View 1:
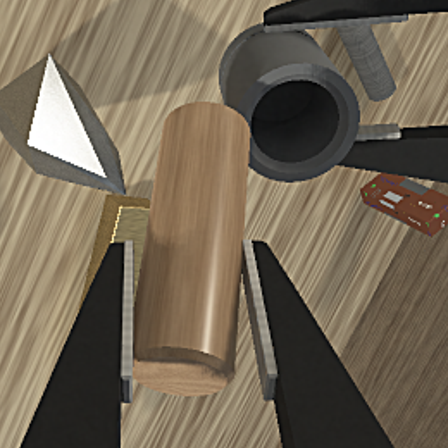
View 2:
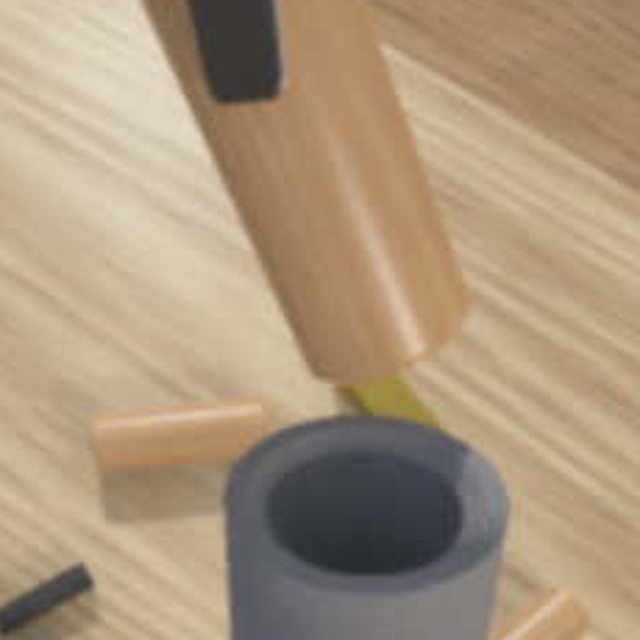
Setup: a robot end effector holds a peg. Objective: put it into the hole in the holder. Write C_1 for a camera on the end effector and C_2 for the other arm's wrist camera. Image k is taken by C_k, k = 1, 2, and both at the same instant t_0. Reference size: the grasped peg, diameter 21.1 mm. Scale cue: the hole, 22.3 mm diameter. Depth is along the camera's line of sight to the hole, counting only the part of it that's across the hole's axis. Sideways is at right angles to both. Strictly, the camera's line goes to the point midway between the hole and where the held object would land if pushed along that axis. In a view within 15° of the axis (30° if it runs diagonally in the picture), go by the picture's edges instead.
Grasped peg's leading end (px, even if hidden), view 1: (206, 129)
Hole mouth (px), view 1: (296, 125)
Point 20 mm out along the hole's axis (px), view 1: (312, 158)
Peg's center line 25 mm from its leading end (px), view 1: (197, 212)
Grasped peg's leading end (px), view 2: (392, 344)
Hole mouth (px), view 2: (365, 496)
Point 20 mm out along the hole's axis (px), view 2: (376, 335)
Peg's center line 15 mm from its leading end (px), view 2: (344, 227)
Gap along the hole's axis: 5 mm
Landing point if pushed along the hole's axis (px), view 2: (389, 382)
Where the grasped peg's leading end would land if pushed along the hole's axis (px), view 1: (205, 120)
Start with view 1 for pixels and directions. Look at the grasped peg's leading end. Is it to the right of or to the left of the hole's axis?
Left
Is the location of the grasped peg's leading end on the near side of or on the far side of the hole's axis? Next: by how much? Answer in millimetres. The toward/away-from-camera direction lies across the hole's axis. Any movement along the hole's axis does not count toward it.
Near side, 10 mm
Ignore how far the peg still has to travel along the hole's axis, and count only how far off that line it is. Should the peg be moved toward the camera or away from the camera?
away from the camera
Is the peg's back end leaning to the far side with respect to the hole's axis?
Yes
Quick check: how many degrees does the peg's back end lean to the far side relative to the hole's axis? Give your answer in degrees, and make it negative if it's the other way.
21
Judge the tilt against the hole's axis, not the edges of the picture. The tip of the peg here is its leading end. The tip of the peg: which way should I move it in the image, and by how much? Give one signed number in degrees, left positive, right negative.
16°
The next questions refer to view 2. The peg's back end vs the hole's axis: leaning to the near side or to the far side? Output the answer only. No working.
Far side
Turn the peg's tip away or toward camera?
away
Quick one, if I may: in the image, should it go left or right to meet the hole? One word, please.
left
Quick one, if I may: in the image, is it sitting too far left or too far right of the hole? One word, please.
right
